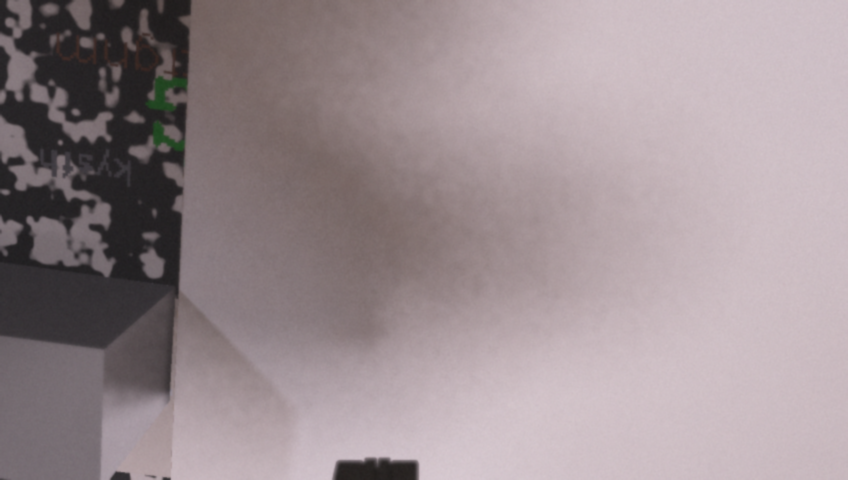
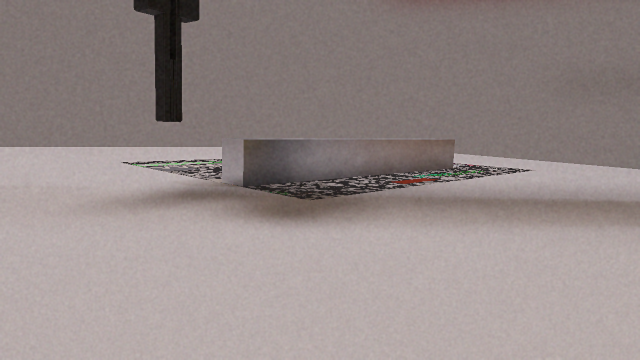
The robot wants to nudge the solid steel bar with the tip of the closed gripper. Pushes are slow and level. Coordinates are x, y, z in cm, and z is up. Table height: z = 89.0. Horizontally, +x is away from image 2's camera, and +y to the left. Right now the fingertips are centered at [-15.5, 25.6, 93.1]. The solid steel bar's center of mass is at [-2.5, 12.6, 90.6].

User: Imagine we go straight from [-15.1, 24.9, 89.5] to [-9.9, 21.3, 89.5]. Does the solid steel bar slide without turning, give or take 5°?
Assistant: Yes.
